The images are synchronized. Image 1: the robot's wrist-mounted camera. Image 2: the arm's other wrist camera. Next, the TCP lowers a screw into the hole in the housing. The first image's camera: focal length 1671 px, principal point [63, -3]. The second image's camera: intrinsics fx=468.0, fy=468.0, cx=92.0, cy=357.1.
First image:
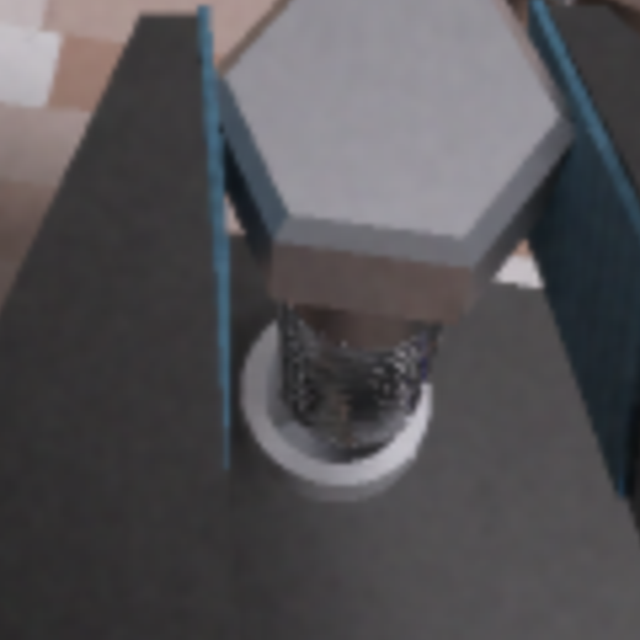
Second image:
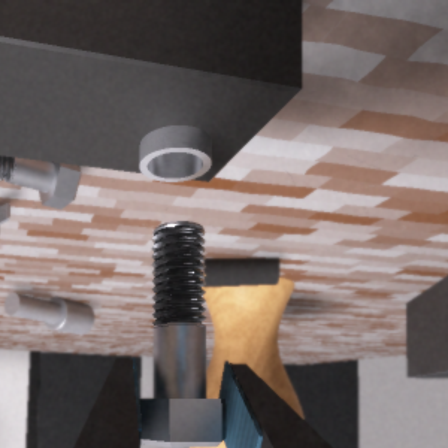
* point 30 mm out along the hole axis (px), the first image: [369, 224]
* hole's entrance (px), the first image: [335, 392]
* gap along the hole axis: 15 mm
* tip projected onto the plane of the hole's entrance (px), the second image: [179, 155]
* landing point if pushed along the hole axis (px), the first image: [335, 446]
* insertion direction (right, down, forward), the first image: [0.07, 0.54, 0.84]
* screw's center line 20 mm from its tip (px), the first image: [366, 260]
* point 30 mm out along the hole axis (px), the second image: [171, 315]
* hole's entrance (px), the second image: [174, 166]
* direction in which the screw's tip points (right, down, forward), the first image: [0.10, 0.53, 0.84]
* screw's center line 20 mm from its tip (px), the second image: [179, 335]
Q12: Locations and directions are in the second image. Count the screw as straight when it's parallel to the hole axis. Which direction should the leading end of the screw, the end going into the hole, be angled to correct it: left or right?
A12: right
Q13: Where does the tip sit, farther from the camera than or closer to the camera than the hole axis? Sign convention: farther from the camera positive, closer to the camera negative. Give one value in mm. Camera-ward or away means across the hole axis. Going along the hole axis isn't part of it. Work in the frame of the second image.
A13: -4
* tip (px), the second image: [178, 230]
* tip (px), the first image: [350, 378]
